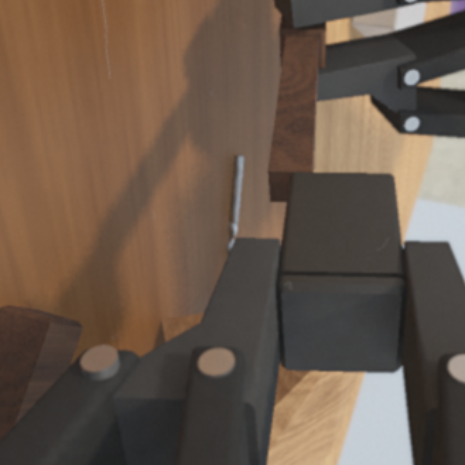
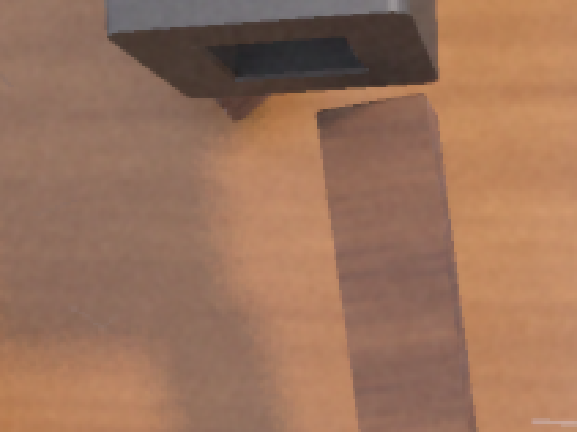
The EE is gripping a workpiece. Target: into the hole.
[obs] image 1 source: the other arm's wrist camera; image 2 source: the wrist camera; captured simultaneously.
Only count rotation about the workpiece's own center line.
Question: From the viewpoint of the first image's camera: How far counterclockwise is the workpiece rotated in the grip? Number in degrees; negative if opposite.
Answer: -4
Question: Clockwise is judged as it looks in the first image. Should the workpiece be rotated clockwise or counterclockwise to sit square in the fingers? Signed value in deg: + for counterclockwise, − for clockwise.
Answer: 4
